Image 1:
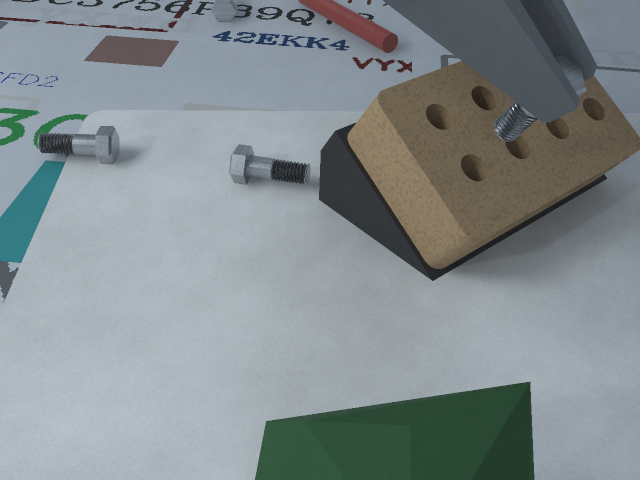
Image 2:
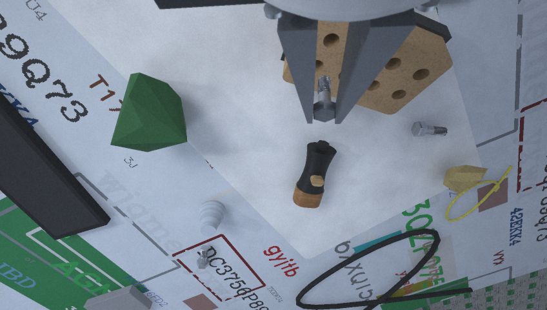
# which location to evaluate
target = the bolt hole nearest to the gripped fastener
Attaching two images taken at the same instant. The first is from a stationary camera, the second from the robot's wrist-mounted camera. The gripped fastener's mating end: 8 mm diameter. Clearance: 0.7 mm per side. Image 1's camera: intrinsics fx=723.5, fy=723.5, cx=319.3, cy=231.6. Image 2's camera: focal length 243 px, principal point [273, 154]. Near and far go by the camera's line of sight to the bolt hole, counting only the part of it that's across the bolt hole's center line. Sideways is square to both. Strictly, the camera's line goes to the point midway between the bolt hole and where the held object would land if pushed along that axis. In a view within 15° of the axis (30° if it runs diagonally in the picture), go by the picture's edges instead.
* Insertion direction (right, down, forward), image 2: [0.10, -0.86, 0.50]
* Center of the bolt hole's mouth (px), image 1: [474, 167]
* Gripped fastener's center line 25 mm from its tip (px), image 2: [324, 111]
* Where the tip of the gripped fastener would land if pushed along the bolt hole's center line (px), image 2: [324, 64]
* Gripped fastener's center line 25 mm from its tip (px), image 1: [559, 81]
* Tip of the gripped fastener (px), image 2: [324, 80]
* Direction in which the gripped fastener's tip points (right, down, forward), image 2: [0.10, -0.86, 0.50]
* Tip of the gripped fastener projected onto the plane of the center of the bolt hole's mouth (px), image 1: [477, 155]
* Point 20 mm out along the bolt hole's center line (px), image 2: [315, 88]
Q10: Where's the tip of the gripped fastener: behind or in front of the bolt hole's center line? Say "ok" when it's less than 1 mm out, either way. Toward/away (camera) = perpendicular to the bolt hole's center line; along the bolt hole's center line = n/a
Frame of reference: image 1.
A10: Behind
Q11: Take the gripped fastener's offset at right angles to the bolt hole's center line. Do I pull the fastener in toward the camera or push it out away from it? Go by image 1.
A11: Pull it in toward the camera, 5 mm.
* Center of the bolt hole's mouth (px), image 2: [316, 66]
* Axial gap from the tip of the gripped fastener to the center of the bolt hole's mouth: 15 mm
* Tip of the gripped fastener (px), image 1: [504, 130]
